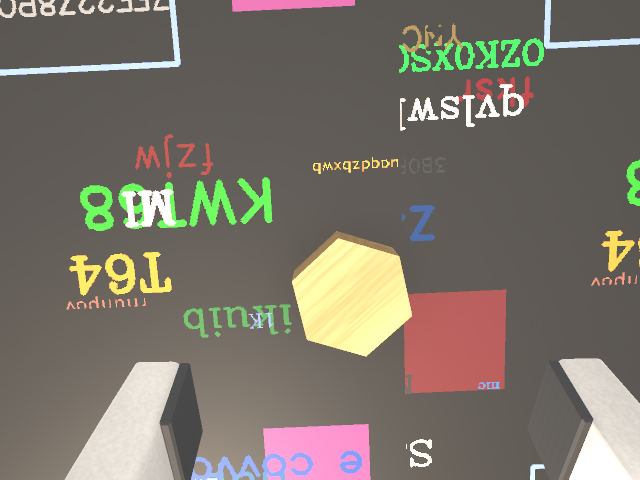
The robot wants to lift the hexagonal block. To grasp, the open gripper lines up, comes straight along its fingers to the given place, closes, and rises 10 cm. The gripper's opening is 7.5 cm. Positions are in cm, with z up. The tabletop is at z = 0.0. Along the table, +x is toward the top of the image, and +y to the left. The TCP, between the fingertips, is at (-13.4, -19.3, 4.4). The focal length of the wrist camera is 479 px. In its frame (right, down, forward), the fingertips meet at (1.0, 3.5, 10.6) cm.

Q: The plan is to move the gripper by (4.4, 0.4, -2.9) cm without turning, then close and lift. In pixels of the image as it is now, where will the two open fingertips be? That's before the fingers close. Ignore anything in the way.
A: (202, 190) and (485, 188)

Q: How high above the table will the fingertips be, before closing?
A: 1.5 cm

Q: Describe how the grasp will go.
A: The fingers miss it, and close on air.
